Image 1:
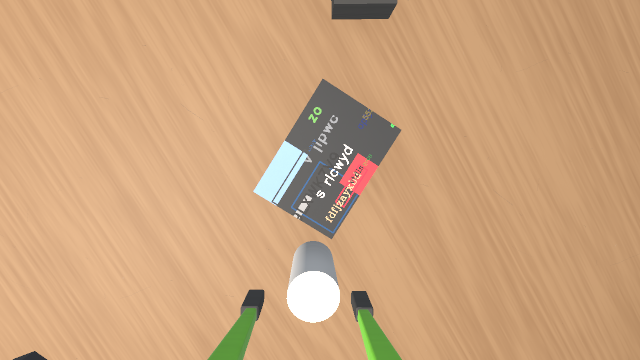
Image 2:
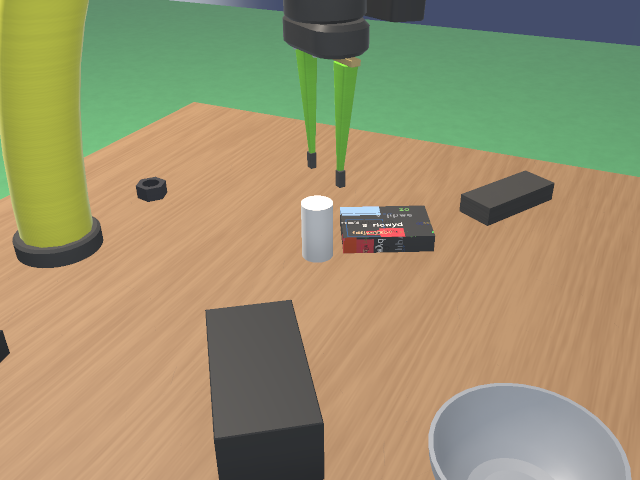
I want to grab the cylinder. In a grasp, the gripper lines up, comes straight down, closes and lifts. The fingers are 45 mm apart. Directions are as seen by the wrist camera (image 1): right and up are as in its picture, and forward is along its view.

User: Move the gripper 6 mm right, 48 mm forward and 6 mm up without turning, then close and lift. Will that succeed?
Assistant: No.
